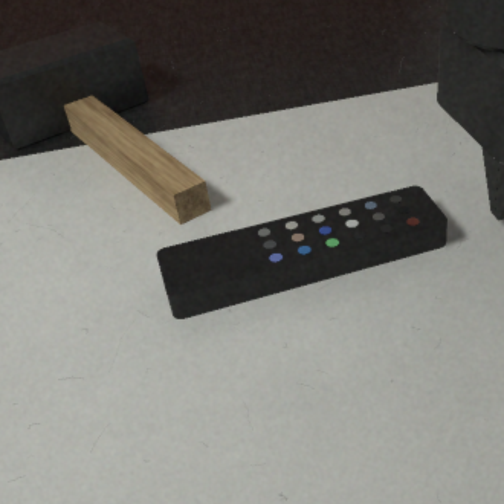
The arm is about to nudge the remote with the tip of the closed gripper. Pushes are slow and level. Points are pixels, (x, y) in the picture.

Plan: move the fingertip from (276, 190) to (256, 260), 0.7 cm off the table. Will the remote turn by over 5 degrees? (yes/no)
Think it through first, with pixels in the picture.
In the picture, it goes mostly down.
The center of mass is at (306, 247).
The push's line passes left of the center of mass.
Pushing down, left of the center of mass, turns it counterclockwise.
Answer: yes
